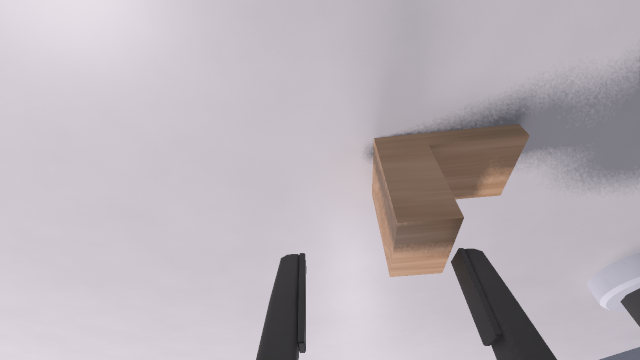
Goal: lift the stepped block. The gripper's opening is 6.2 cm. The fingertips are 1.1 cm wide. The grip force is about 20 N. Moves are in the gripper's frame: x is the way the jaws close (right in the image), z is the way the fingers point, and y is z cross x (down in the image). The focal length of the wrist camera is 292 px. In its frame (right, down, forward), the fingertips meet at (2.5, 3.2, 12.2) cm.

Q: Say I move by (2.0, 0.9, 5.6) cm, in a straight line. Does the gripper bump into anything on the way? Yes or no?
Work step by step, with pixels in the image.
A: Path of the gripper's tip: (380, 257) to (395, 177)
Height above the table: 6.1 cm to 0.4 cm
After 0.6 cm, a finger hits the stepped block at (450, 252).
Answer: Yes

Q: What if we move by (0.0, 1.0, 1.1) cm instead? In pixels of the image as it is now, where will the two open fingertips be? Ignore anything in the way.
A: (306, 250) and (439, 245)

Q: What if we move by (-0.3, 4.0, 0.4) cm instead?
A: (303, 292) and (422, 288)
